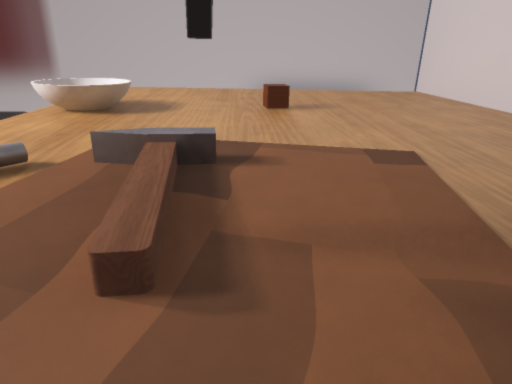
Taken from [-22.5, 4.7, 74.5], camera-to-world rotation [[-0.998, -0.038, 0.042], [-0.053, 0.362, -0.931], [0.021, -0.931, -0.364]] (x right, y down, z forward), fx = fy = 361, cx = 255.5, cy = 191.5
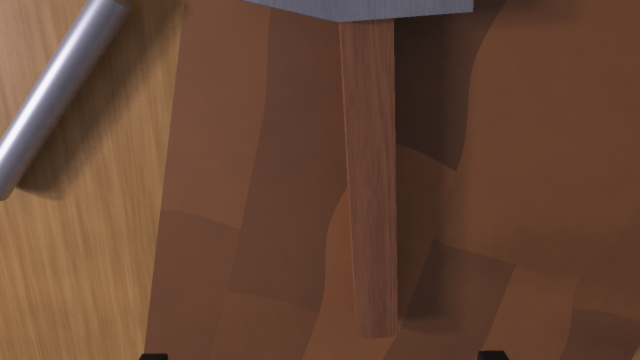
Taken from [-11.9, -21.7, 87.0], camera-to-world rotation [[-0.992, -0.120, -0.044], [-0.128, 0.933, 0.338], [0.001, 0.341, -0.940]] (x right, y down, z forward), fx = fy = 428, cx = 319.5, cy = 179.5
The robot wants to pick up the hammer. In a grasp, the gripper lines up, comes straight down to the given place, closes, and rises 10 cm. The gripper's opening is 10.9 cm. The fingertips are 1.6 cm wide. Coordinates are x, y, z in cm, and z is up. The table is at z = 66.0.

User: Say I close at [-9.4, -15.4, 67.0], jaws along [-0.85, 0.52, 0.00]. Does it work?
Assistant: No
